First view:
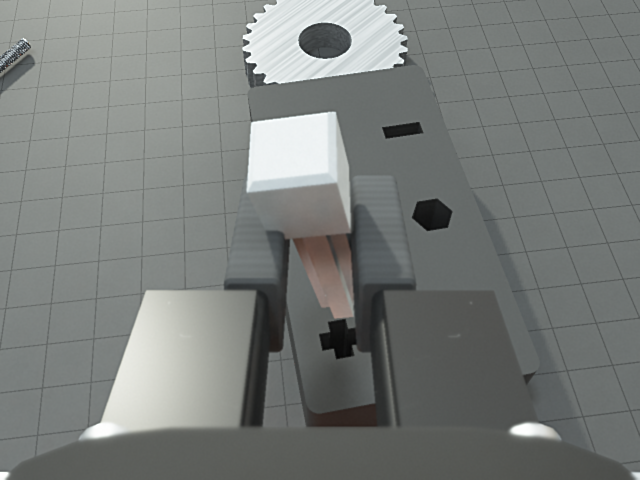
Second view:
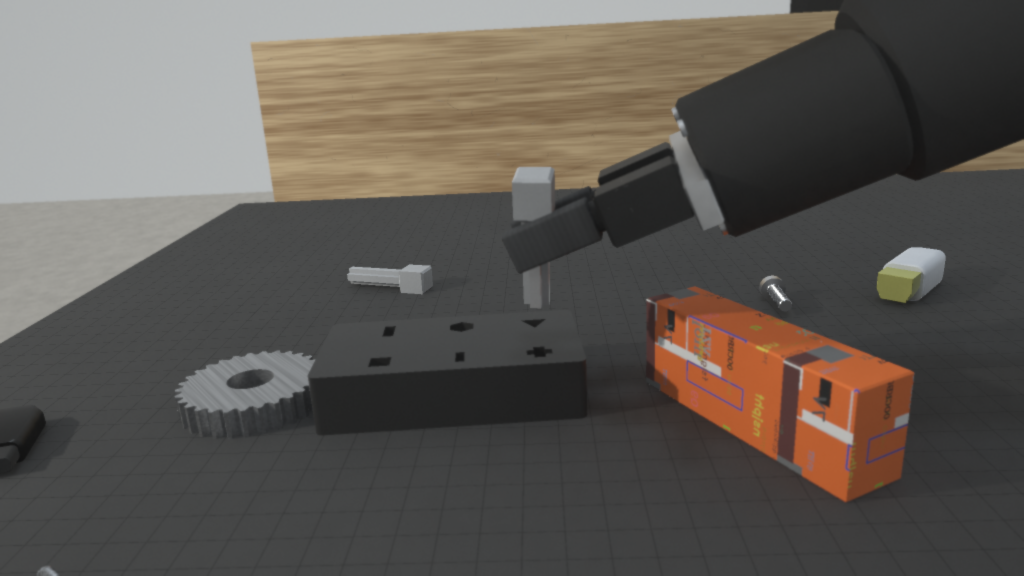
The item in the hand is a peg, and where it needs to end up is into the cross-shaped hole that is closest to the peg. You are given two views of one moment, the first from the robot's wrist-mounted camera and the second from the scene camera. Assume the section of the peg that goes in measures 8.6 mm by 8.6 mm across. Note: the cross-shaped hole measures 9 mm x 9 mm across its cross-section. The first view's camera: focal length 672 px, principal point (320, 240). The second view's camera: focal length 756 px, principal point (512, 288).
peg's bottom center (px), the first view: (343, 297)
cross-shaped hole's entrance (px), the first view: (340, 338)
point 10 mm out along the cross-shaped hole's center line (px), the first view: (342, 317)
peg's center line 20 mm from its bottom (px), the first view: (325, 245)
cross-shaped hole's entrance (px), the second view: (539, 351)
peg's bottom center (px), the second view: (537, 301)
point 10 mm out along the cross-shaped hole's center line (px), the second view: (538, 325)
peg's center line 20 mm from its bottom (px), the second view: (535, 248)
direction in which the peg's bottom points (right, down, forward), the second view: [0.04, 0.87, 0.49]
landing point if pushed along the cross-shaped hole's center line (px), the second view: (539, 351)
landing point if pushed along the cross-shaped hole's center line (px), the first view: (340, 338)
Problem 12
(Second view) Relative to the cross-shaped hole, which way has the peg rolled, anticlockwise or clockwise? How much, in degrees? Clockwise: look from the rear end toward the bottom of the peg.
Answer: clockwise, 11 degrees
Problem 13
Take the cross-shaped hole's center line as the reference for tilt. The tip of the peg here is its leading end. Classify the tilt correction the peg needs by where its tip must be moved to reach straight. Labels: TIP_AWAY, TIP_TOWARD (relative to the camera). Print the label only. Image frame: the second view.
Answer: TIP_TOWARD
